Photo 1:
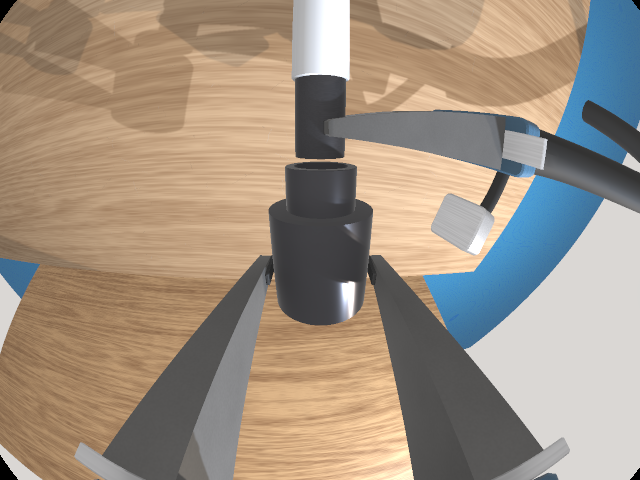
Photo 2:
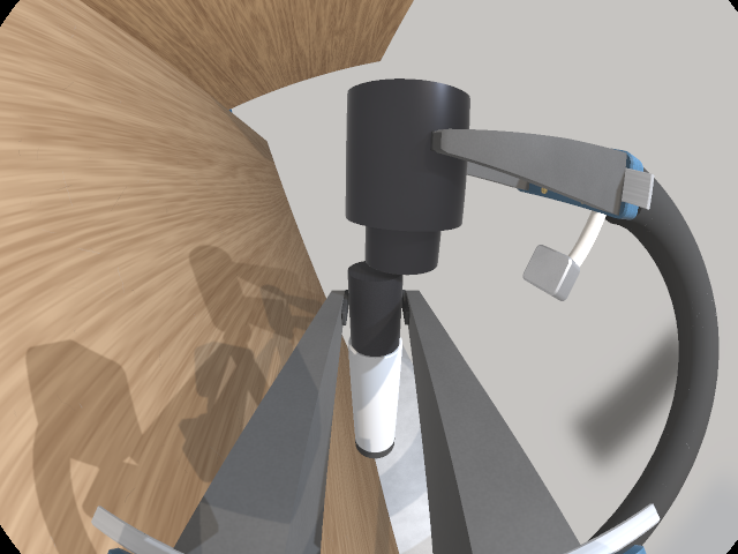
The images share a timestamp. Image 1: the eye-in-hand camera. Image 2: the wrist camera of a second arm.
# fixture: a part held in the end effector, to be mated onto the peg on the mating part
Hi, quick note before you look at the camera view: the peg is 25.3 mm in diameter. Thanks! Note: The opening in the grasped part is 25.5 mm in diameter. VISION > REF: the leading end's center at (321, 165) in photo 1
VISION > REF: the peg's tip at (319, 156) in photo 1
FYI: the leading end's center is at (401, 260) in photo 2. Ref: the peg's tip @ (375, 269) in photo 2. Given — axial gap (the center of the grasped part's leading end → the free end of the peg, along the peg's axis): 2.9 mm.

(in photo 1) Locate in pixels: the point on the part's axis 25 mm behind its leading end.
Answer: (320, 215)
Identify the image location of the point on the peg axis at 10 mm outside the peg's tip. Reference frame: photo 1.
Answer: (319, 174)
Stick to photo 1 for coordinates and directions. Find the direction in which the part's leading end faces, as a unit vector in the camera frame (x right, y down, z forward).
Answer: [0.01, -0.91, -0.42]
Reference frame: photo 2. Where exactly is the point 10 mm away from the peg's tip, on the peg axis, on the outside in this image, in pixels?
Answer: (375, 248)
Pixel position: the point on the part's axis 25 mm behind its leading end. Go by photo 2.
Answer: (404, 207)
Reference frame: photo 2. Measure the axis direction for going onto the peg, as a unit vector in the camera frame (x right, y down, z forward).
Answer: [0.00, 0.92, 0.40]
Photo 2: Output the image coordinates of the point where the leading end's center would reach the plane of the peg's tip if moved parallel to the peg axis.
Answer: (401, 266)
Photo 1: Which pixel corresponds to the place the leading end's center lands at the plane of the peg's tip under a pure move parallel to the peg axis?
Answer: (321, 159)
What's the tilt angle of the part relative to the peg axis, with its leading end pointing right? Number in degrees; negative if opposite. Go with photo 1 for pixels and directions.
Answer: 0
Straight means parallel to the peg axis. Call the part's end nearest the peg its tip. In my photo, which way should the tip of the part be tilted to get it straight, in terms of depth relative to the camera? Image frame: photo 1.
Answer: Toward the camera
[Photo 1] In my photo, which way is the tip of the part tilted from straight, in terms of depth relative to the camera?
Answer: Away from the camera
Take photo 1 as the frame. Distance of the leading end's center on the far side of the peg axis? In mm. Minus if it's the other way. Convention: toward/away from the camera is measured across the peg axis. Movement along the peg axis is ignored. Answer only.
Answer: -12.6
